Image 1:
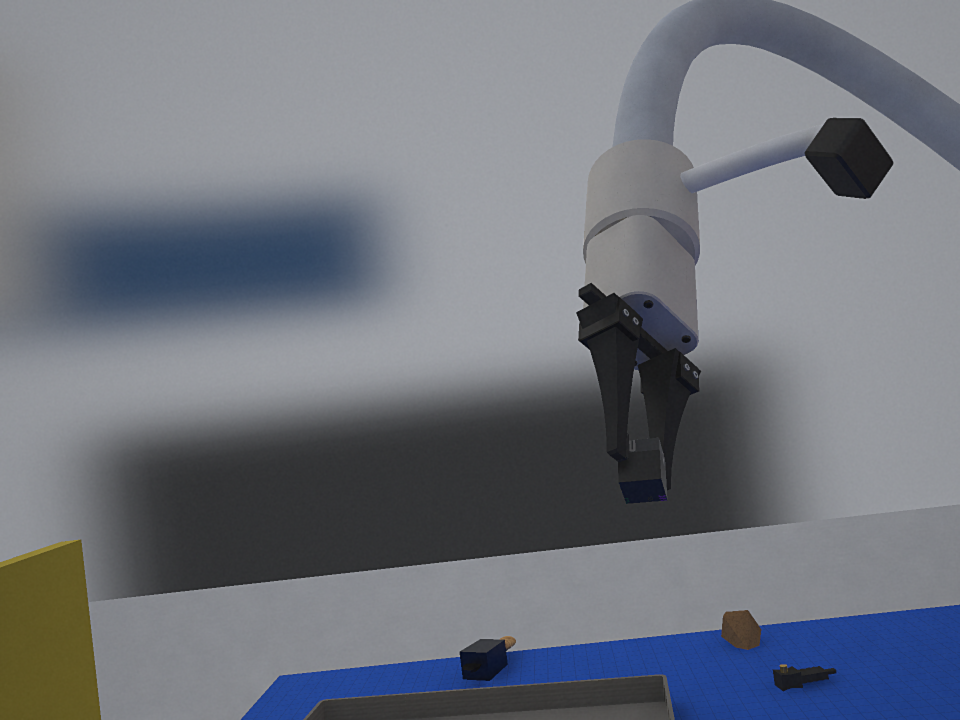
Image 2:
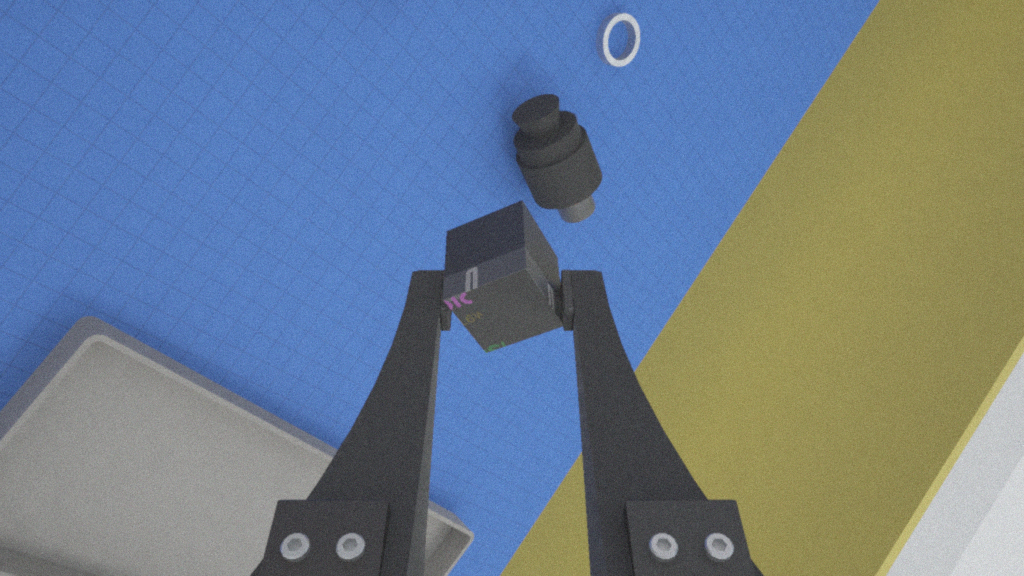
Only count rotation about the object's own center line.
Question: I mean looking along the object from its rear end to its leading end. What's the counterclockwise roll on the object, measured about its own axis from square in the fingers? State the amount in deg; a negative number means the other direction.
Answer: 26.7

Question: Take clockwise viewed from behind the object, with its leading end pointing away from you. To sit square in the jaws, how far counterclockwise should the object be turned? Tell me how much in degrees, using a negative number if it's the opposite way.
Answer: -26.7

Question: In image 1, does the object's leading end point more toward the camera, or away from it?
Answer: Toward
